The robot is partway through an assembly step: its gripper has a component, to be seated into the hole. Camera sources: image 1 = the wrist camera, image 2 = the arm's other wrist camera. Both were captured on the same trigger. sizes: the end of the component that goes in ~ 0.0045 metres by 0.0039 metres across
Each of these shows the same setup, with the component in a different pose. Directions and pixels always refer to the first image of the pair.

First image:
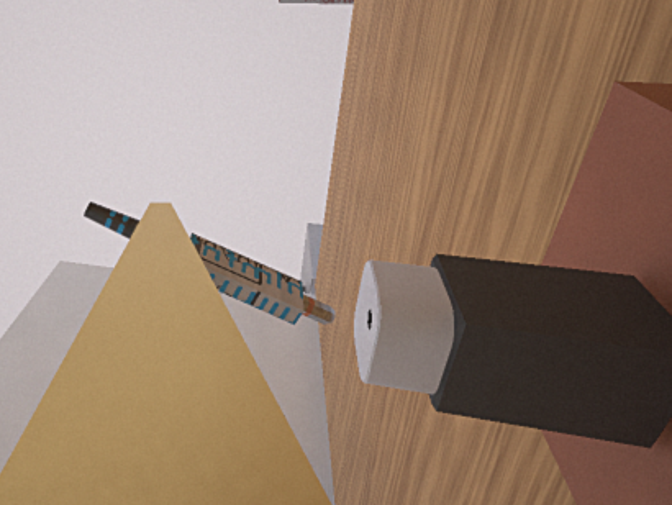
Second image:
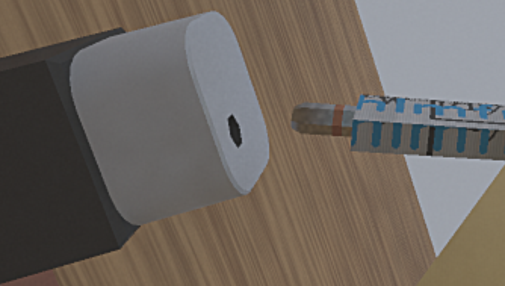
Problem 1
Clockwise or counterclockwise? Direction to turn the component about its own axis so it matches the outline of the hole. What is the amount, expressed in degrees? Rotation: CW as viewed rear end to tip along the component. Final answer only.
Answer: 3.5° clockwise

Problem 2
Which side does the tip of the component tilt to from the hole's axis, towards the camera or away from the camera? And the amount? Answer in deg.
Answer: 14.1° away

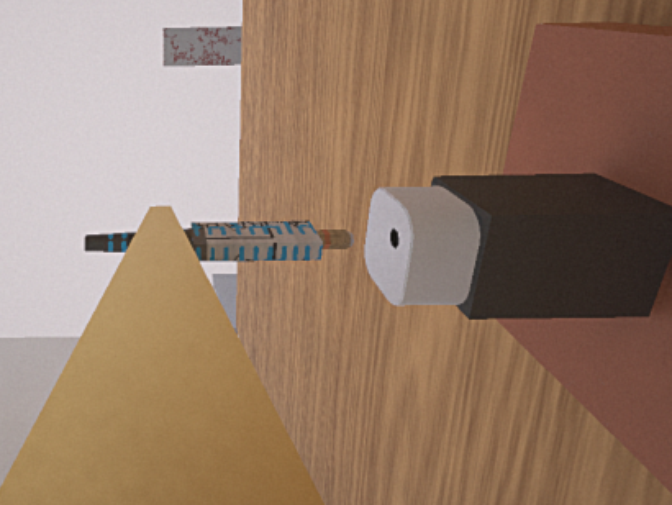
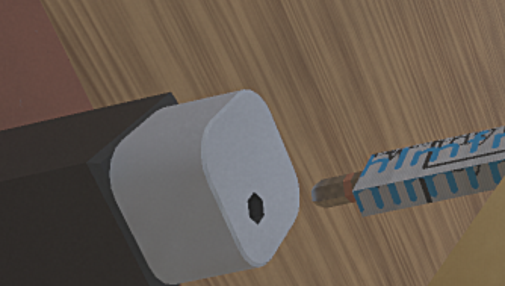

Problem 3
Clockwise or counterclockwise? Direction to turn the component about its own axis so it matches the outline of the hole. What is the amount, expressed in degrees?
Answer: 0.0°

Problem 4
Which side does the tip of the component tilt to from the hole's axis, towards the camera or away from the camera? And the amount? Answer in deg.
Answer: 0.0°

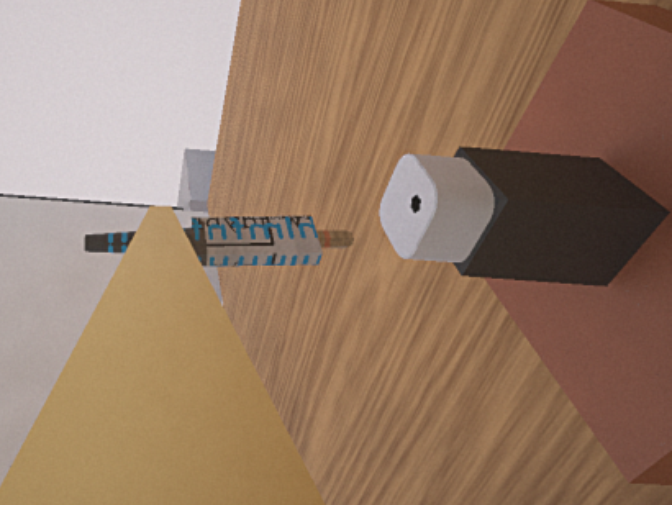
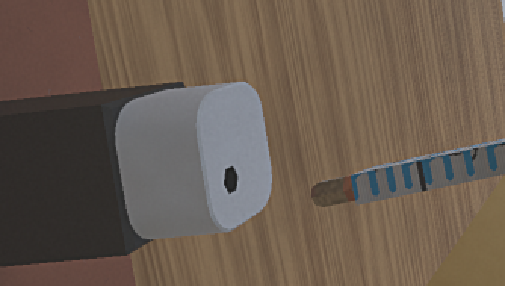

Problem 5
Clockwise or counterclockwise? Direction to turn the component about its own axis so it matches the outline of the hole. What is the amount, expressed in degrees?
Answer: 8.6° counterclockwise

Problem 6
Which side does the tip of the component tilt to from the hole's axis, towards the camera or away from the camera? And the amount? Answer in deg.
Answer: 3.7° towards
